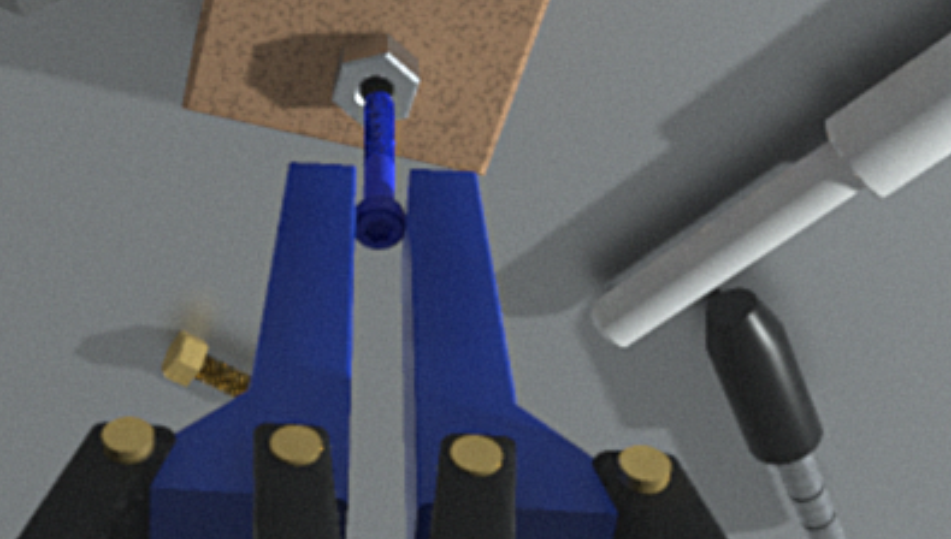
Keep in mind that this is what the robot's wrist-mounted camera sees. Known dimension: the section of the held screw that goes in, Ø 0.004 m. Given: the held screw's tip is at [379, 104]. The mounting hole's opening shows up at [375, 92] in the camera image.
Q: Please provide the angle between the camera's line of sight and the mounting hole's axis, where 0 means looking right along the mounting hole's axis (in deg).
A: 31
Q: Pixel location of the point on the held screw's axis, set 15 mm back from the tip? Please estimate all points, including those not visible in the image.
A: [379, 168]
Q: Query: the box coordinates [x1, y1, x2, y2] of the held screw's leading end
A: [363, 91, 394, 117]
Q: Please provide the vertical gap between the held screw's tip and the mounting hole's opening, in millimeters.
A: 7
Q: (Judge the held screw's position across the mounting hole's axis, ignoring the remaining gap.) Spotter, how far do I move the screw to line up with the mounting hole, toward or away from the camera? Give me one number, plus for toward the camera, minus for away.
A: -3 mm
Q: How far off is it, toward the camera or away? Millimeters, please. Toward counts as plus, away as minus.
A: +3 mm
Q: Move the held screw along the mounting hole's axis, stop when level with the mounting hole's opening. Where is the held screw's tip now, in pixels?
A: [379, 75]
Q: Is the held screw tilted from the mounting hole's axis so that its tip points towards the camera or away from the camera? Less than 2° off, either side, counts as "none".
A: none
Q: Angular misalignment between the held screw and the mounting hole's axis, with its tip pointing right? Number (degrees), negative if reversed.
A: 0
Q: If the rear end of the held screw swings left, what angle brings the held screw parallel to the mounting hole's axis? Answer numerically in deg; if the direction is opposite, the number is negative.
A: 0
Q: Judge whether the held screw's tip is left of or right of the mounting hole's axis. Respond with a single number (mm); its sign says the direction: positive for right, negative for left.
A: 0
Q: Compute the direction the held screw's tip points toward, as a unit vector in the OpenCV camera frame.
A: [0.04, -0.58, 0.82]
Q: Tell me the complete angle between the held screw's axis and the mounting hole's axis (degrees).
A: 0
